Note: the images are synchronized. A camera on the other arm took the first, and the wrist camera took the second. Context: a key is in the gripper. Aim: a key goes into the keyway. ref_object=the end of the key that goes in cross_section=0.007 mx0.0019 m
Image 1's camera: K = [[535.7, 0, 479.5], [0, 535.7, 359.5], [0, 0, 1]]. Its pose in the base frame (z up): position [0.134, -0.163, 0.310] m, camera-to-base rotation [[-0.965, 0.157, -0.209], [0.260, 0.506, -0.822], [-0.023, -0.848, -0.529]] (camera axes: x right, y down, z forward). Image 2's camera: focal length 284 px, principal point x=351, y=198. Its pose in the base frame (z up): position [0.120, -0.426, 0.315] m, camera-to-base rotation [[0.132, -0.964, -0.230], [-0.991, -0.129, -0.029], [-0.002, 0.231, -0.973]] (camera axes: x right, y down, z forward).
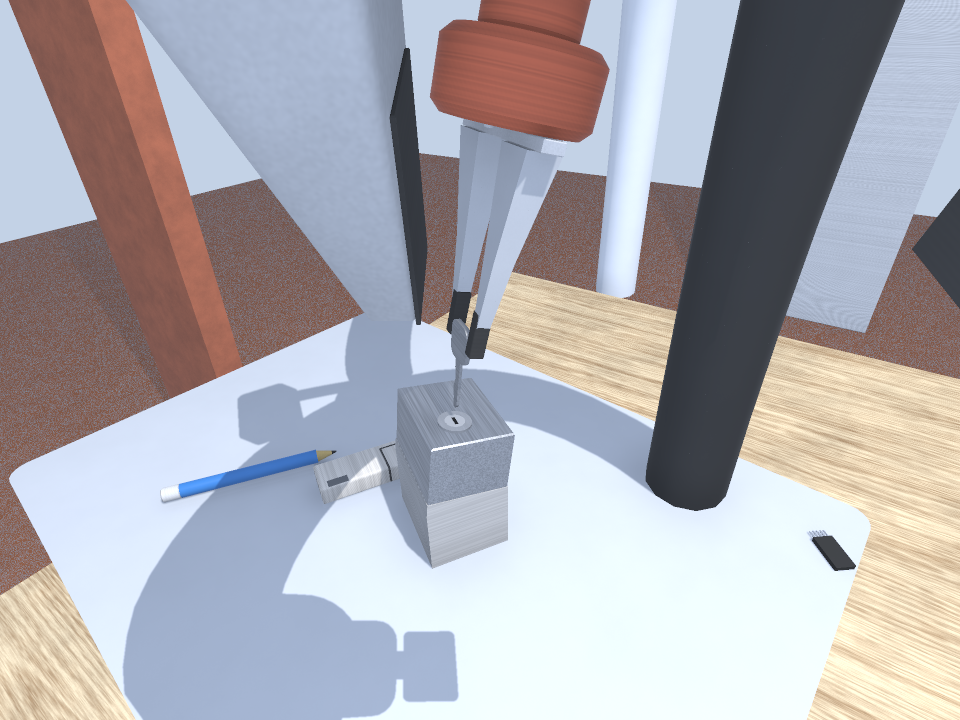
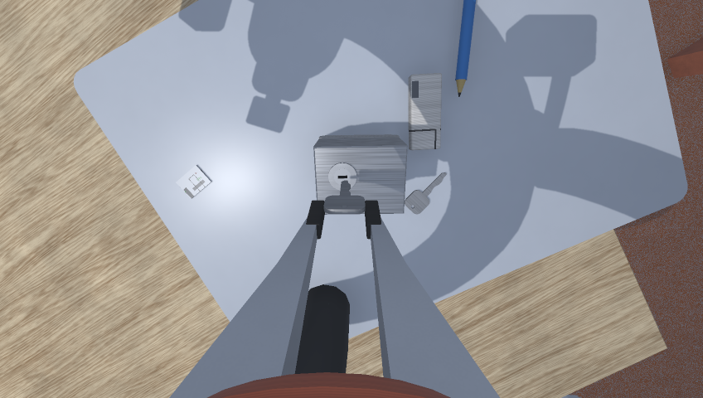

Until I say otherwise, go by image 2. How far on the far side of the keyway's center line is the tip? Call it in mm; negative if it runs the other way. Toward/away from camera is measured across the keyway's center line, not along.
+0.7
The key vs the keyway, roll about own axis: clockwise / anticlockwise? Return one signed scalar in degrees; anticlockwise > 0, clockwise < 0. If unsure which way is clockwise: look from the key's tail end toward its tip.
-1
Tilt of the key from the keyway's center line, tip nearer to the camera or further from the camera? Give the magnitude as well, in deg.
0°
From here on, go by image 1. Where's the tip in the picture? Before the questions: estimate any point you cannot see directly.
x=455, y=406
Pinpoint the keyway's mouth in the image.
x=454, y=420
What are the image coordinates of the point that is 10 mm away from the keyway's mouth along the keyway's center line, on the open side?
x=455, y=407
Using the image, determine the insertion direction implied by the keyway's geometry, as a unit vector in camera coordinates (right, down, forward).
[-0.09, 0.87, 0.48]
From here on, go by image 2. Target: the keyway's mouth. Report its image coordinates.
x=342, y=177
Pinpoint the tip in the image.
x=346, y=181
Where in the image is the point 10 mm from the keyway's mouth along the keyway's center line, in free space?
x=342, y=180
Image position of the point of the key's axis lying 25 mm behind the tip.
x=345, y=192
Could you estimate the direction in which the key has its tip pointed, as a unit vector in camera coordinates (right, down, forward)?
[0.00, -0.35, 0.94]
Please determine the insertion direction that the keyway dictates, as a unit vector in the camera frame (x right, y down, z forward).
[0.00, -0.35, 0.94]
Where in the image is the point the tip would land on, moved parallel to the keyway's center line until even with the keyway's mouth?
x=346, y=178
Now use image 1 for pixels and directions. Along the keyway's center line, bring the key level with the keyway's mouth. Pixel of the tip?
x=454, y=417
